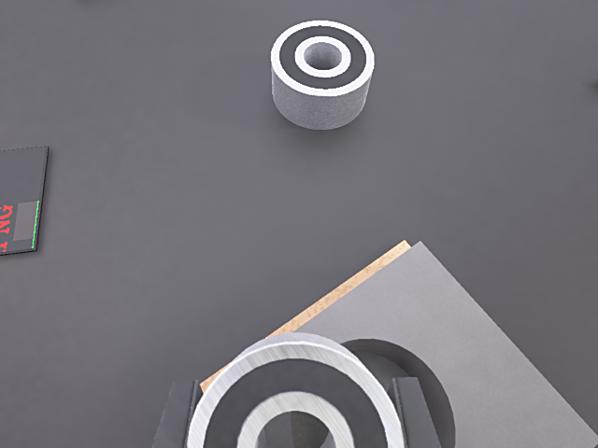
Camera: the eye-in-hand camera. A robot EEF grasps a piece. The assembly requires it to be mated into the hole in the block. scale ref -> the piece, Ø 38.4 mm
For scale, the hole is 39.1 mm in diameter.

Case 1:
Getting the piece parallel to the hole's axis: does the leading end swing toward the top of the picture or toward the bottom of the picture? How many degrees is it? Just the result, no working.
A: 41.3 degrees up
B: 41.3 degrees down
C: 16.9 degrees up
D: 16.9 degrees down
D

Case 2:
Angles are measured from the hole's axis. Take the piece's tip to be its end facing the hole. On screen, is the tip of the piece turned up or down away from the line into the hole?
up

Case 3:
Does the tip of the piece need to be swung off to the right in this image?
No.

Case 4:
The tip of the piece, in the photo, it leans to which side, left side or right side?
right

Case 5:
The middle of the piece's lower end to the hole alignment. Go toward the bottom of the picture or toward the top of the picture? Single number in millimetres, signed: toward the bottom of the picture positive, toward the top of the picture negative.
0

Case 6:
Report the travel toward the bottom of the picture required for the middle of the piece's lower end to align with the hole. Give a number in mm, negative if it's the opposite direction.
0

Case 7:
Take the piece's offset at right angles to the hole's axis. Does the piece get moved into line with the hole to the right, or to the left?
right

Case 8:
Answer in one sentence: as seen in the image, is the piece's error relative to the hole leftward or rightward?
Its error is leftward.

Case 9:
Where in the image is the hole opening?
[373, 421]

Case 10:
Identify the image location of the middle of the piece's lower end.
[296, 422]

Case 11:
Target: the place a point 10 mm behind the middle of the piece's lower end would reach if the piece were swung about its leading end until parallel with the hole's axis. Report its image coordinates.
[297, 421]

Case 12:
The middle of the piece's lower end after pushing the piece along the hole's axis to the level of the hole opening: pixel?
[295, 422]
